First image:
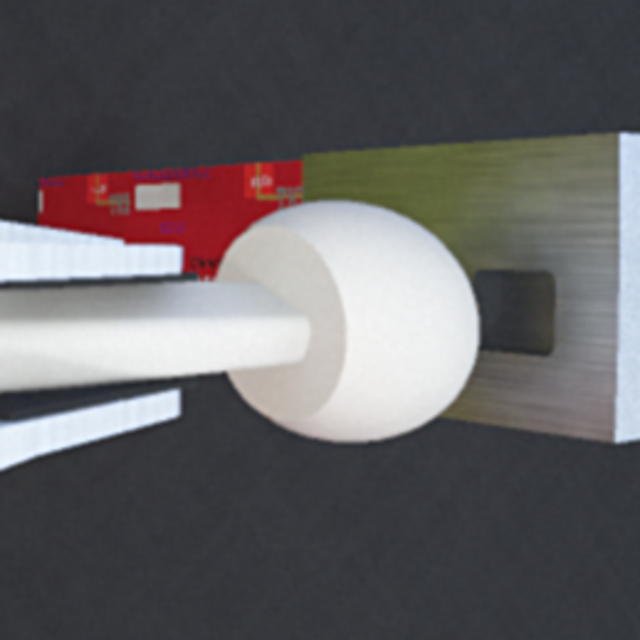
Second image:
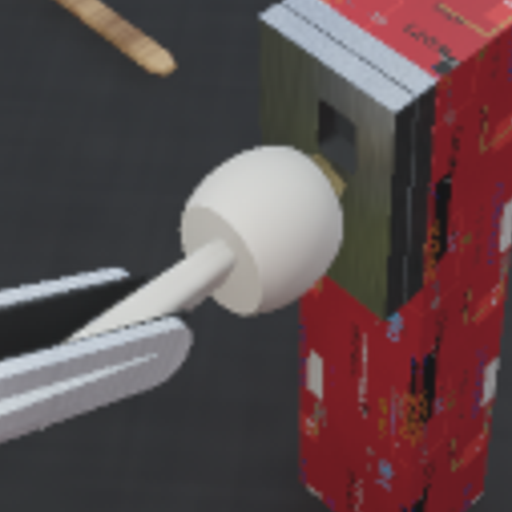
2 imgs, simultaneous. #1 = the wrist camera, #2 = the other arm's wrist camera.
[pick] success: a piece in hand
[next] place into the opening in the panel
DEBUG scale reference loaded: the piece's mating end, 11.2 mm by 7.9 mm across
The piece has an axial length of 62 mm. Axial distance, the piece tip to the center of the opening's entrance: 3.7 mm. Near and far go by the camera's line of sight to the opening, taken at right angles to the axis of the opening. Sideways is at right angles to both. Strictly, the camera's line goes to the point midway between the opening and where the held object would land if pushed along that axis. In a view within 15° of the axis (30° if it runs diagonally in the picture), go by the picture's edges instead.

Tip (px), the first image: (439, 316)
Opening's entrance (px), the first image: (512, 311)
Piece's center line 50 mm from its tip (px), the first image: (57, 329)
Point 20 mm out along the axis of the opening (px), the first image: (382, 318)
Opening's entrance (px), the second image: (336, 136)
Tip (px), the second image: (324, 183)
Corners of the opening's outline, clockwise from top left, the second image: (317, 96), (357, 124), (355, 176), (317, 148)
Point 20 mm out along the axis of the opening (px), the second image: (251, 200)
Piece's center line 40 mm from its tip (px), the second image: (145, 316)
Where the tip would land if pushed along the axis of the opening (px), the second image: (339, 171)
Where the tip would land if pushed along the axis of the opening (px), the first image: (461, 315)
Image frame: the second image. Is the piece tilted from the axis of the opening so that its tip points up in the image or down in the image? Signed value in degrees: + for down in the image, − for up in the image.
1
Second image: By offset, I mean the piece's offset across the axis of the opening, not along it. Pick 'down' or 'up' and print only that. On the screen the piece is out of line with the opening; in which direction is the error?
down
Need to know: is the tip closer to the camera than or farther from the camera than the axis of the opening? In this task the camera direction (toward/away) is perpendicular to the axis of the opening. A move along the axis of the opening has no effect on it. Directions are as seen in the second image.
Farther
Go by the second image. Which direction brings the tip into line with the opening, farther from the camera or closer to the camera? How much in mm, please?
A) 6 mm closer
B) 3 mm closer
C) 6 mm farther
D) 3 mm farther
A
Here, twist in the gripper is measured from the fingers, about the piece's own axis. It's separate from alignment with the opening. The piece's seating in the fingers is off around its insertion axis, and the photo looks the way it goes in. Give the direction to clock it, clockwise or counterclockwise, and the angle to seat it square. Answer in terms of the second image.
counterclockwise, 22°
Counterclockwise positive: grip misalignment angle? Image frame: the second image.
-22°
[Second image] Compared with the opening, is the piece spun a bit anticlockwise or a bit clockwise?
clockwise
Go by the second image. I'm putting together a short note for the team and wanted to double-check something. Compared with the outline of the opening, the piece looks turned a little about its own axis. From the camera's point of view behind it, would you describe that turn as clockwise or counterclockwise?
Clockwise
